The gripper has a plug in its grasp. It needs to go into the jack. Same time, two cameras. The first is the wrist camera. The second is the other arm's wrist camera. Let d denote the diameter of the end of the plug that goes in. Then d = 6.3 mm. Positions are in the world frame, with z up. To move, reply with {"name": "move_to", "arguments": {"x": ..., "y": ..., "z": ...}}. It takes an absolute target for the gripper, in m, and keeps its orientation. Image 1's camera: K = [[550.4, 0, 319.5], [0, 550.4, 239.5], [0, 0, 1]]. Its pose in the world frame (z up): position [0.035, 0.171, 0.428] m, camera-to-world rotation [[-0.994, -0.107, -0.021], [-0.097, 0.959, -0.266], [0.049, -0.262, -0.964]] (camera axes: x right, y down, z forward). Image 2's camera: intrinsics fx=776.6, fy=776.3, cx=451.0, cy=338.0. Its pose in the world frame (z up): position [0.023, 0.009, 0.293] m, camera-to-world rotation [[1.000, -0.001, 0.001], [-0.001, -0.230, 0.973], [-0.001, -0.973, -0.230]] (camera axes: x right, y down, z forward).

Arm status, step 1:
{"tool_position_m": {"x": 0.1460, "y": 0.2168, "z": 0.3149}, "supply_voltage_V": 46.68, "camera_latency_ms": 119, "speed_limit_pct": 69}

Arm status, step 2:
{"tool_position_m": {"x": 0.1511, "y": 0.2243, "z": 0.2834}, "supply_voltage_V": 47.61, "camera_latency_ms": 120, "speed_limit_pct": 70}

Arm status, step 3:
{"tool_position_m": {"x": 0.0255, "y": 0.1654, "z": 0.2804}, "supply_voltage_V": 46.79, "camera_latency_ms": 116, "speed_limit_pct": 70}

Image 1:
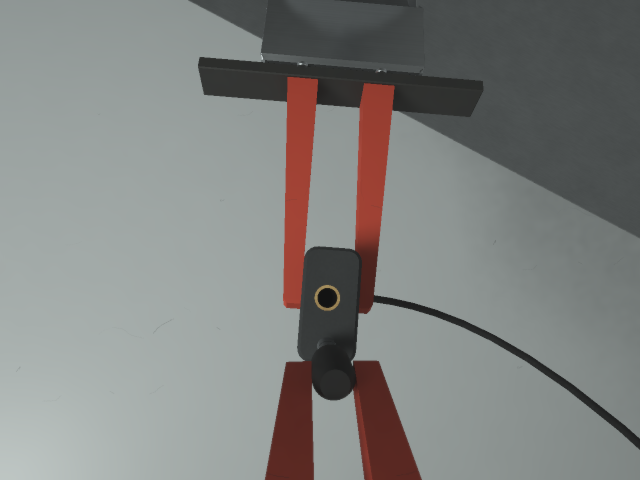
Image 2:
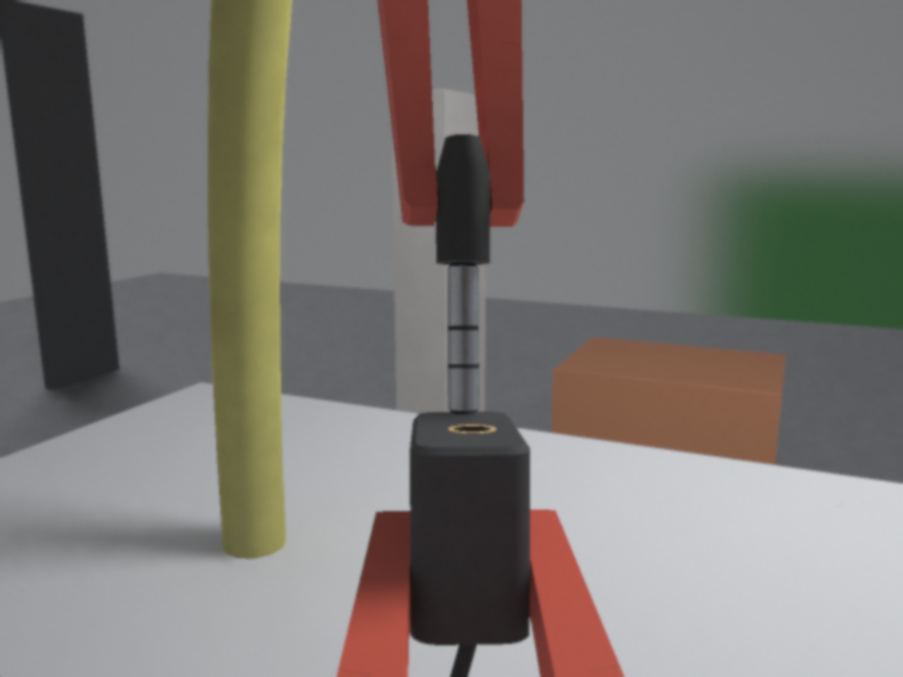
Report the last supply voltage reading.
46.79 V
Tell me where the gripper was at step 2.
{"x": 0.1511, "y": 0.2243, "z": 0.2834}
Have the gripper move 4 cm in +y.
{"name": "move_to", "arguments": {"x": 0.0255, "y": 0.2054, "z": 0.2804}}
